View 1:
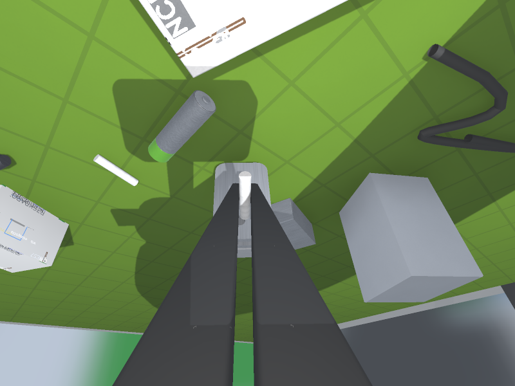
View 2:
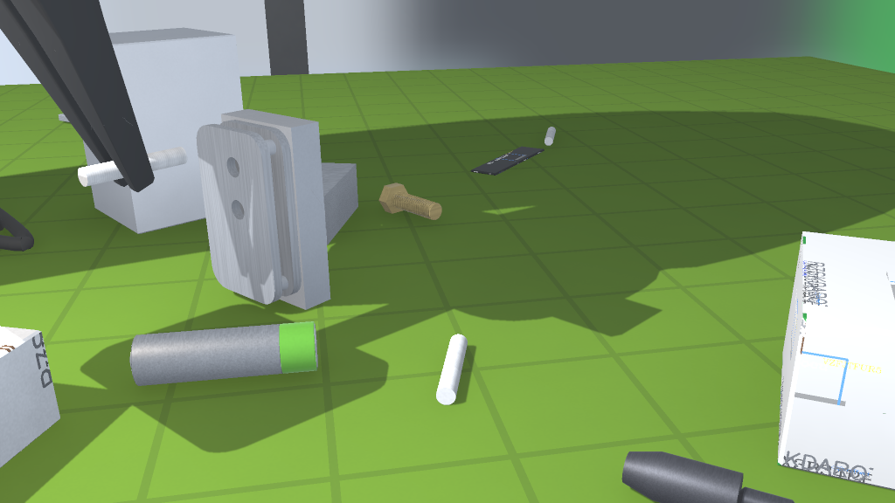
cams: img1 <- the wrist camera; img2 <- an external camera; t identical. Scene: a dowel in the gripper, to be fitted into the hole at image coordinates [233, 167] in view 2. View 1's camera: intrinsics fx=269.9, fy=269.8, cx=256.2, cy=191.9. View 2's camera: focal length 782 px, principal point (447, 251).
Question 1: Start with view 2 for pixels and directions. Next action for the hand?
Shift the dowel 7.2 mm toward the bottom of the picture and 0.8 mm to the near side. Then push it straight in.
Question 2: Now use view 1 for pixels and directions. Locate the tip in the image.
(244, 215)
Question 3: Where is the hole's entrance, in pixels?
(239, 220)
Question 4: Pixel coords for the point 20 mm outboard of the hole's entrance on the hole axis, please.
(239, 200)
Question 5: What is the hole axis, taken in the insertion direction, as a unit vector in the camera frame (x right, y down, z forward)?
[-0.04, 0.60, 0.80]
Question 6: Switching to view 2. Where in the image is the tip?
(182, 155)
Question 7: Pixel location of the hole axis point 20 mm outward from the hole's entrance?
(178, 180)
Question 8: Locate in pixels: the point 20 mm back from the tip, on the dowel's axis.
(120, 168)
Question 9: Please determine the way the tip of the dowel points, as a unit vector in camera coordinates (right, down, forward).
[0.64, -0.28, 0.72]
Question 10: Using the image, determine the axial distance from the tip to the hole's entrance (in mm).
15.8
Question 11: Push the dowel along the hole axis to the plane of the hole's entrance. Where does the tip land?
(225, 145)
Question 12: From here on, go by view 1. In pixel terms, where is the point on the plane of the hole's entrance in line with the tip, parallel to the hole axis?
(244, 230)
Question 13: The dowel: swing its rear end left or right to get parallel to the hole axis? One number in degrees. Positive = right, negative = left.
0
